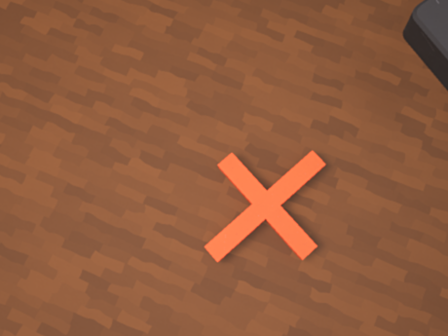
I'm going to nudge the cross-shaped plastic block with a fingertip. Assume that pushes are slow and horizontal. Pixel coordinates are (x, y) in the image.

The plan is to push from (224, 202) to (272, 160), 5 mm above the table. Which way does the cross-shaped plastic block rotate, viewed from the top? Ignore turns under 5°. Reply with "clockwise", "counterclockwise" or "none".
clockwise
